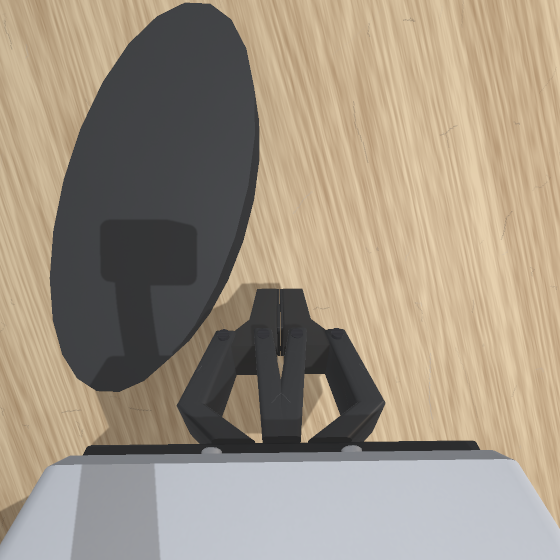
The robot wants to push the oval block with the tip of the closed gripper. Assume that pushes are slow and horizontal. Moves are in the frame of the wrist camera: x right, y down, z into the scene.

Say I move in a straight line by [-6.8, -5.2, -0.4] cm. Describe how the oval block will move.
It slides along with almost no turn.

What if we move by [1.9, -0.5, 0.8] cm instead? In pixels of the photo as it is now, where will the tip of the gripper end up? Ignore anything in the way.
[316, 292]
